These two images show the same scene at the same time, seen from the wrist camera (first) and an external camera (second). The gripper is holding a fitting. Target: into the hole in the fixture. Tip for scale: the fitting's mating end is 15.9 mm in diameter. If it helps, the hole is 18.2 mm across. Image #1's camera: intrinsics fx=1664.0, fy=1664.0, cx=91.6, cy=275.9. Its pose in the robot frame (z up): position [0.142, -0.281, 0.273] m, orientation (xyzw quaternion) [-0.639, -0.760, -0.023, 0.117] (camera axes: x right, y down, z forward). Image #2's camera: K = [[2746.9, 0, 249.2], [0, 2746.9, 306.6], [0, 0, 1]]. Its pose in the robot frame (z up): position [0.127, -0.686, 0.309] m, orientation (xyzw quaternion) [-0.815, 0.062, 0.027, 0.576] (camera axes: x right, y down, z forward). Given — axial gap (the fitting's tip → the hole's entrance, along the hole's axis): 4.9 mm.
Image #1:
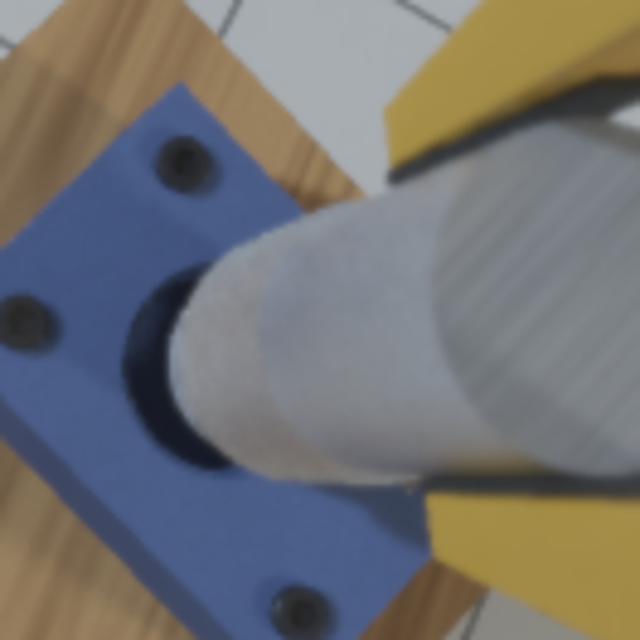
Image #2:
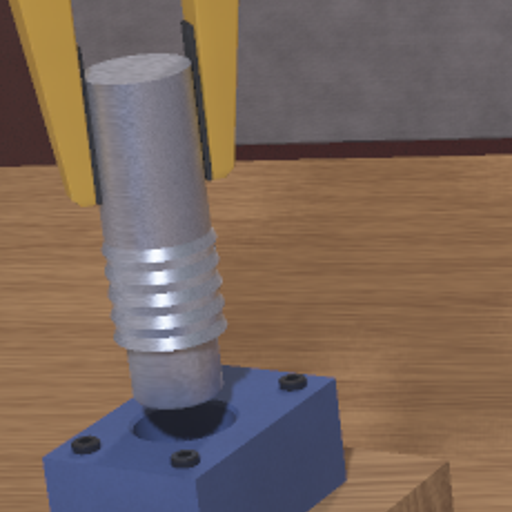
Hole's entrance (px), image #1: (229, 369)
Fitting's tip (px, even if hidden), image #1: (256, 365)
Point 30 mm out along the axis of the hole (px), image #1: (350, 344)
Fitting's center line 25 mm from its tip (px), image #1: (362, 343)
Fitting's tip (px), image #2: (178, 392)
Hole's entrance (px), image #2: (183, 420)
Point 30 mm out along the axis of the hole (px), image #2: (162, 258)
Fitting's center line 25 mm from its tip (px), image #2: (160, 257)
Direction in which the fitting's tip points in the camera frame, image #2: [0.11, 0.93, 0.34]
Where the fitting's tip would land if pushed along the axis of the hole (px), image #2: (182, 418)
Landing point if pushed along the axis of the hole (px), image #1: (239, 368)

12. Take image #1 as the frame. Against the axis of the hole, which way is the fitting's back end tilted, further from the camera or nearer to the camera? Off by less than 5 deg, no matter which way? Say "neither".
neither

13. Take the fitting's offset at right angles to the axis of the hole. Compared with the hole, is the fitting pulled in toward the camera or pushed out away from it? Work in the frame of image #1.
Pushed out

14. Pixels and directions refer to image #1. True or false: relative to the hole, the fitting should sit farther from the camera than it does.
False
